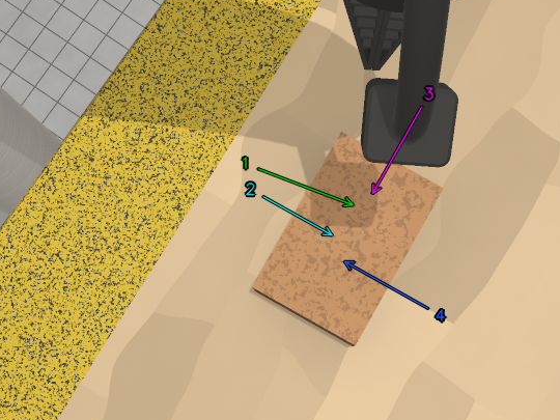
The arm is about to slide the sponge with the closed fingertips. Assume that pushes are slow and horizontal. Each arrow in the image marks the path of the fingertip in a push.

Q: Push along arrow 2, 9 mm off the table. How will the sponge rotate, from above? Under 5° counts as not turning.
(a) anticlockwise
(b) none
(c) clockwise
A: b
